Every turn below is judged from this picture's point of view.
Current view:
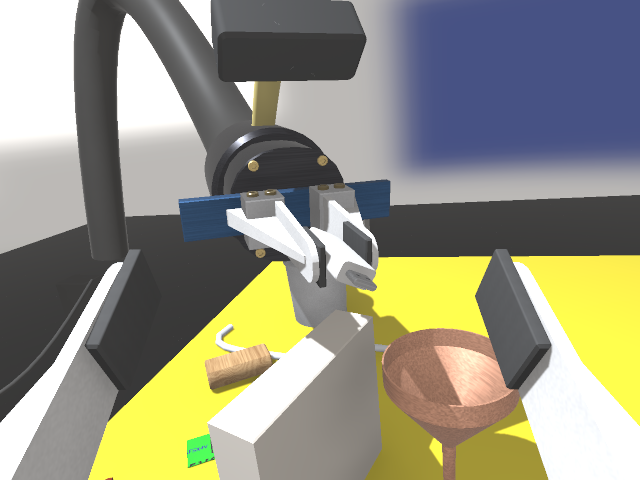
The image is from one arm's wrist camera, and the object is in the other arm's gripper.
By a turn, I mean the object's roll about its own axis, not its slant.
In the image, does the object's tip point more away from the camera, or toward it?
Toward

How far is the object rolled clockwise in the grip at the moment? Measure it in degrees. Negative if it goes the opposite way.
+28
